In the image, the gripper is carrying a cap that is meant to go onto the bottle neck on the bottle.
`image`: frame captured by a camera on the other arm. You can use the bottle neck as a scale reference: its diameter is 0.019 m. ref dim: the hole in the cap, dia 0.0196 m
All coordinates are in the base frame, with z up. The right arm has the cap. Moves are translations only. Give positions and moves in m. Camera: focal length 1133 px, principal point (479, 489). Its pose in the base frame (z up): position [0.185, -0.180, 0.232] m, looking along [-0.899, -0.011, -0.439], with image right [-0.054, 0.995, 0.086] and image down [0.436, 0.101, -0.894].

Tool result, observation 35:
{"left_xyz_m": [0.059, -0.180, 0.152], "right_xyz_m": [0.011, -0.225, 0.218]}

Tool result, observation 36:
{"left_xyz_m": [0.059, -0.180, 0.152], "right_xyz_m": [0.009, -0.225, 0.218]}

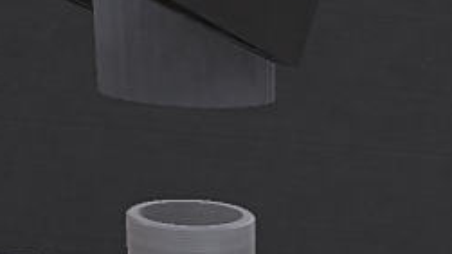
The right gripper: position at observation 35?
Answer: [0.011, -0.225, 0.218]
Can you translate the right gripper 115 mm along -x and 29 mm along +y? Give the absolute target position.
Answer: [-0.106, -0.196, 0.218]
